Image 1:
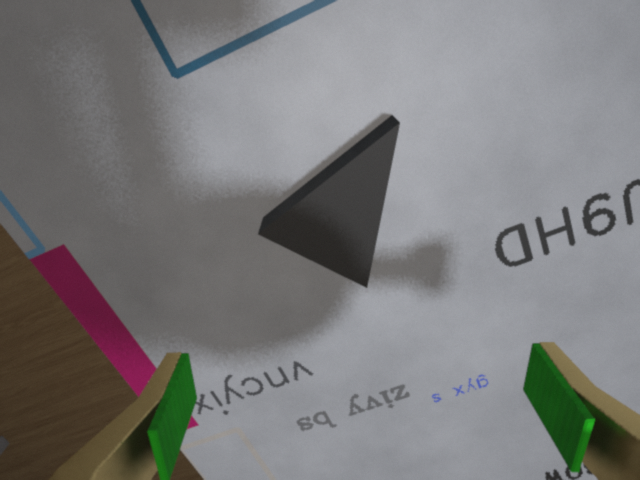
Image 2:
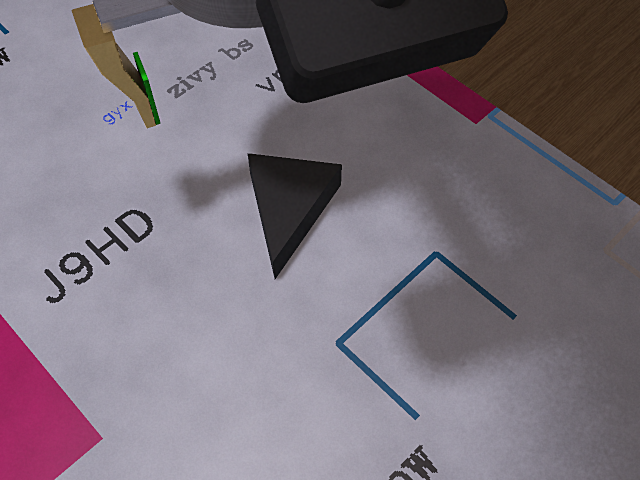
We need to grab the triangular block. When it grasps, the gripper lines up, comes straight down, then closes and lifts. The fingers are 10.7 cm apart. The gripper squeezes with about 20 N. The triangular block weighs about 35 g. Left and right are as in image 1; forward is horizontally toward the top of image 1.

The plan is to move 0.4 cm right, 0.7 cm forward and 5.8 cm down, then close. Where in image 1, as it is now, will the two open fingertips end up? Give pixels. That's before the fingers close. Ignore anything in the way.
(235, 270) and (481, 263)

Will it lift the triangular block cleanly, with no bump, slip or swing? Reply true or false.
false

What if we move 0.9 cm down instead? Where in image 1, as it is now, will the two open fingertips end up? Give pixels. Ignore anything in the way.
(200, 356) and (514, 348)

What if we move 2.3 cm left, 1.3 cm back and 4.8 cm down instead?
(173, 322) and (420, 315)
